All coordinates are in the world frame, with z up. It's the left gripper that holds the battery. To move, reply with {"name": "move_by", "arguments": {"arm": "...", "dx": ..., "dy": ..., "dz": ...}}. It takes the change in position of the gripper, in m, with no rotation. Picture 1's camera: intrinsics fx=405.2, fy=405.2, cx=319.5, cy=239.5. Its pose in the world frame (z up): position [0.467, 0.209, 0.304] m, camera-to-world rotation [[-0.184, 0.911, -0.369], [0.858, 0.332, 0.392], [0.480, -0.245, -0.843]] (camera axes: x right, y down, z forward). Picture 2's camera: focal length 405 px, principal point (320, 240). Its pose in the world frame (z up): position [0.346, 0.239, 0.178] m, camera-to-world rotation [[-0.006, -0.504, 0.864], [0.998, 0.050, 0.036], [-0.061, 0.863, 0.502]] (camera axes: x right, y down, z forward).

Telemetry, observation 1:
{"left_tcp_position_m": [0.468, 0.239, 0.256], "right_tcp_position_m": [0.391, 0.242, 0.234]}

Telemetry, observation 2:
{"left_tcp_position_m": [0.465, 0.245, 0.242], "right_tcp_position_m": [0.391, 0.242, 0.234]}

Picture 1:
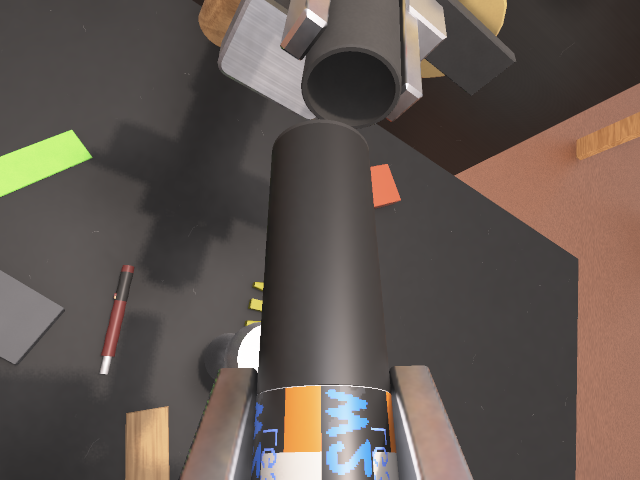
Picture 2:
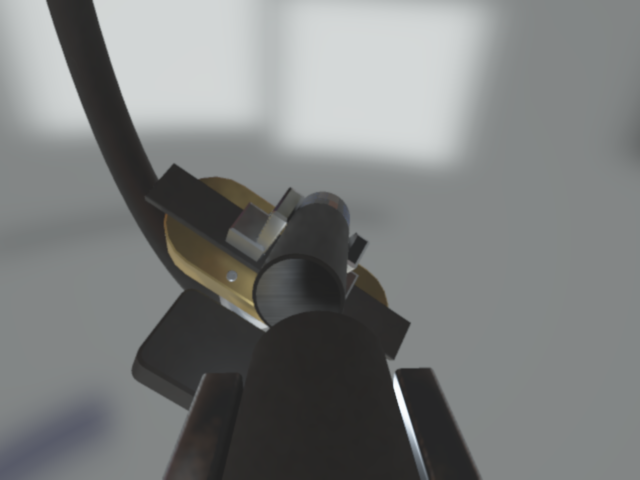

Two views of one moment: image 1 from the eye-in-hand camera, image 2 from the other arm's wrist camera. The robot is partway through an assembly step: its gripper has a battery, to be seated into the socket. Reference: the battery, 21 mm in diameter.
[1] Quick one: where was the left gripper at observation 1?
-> [0.468, 0.239, 0.256]

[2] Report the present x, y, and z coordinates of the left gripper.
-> [0.465, 0.245, 0.242]

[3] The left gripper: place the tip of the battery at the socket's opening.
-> {"name": "move_by", "arguments": {"arm": "left", "dx": -0.021, "dy": 0.004, "dz": -0.001}}
